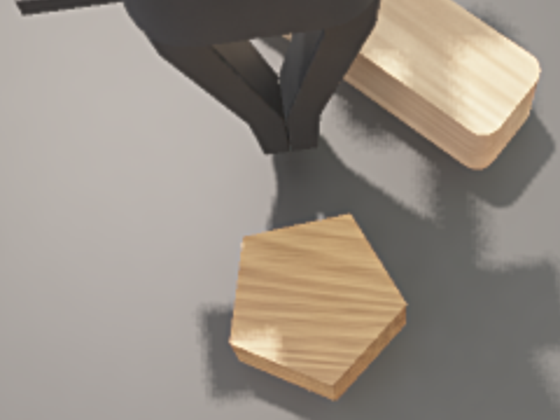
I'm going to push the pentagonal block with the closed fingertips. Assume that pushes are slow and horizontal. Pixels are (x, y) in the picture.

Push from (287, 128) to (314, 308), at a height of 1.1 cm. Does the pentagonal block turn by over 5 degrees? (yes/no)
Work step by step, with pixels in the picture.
In the picture, it goes mostly down.
The center of mass is at (314, 306).
The push's line passes through the center of mass.
Pushing down, through the center of mass, slides it with almost no turn.
Answer: no
